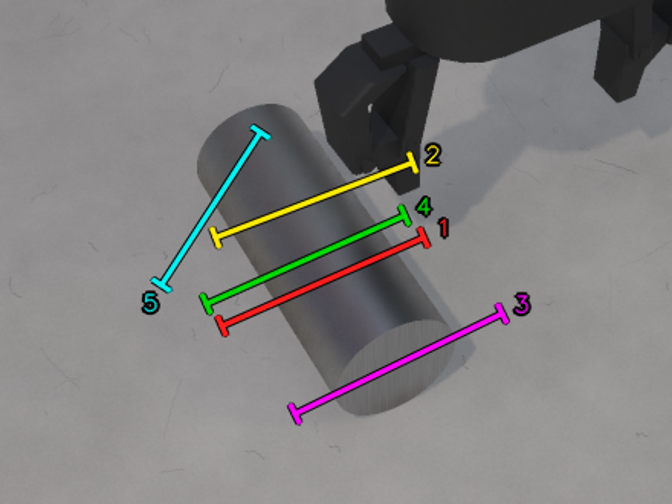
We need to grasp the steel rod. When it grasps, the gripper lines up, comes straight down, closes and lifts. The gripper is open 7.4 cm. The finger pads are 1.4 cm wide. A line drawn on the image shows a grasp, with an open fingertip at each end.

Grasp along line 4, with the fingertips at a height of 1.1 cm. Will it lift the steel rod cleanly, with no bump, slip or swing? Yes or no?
Yes
